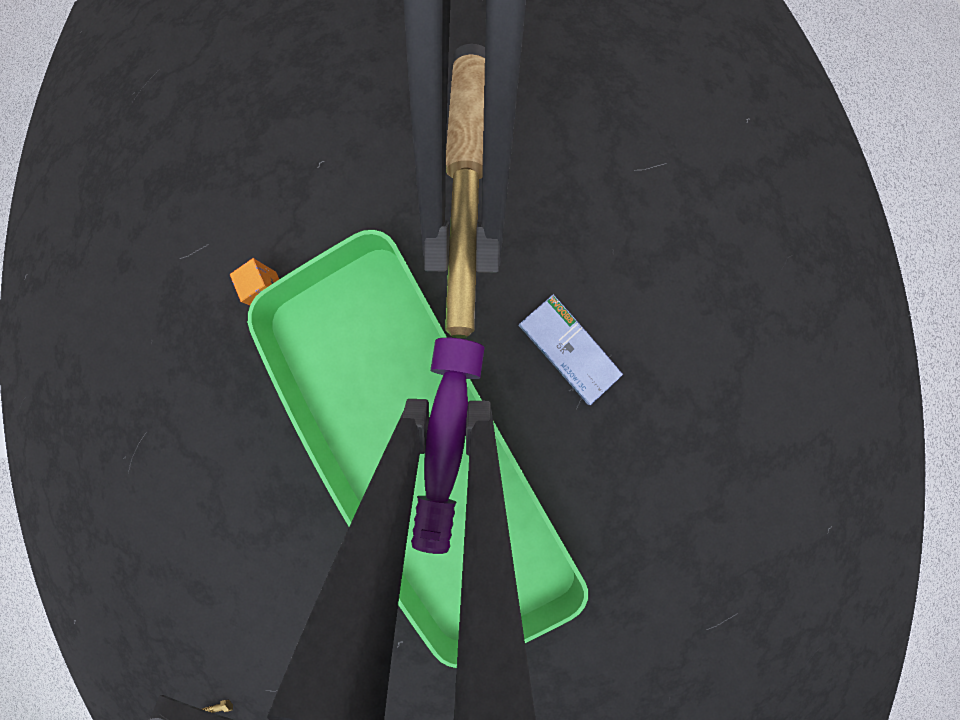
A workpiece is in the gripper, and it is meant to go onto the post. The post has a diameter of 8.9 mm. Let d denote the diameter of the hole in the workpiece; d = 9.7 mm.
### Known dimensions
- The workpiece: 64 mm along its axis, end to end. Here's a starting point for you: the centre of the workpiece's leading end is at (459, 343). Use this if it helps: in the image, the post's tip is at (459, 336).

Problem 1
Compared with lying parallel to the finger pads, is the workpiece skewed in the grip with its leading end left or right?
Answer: right

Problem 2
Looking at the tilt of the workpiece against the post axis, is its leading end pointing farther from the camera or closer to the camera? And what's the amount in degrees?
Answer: 0°

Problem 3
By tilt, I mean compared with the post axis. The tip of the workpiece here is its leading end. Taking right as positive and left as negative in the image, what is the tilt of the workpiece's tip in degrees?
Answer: 7°

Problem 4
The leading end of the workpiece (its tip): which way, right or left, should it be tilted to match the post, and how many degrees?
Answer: Left, 7°
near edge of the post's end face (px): (459, 334)
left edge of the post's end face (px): (451, 336)
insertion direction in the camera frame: [0.02, -0.99, 0.17]
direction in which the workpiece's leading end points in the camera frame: [0.14, -0.98, 0.17]
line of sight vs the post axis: 78°
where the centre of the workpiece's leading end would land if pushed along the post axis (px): (460, 337)
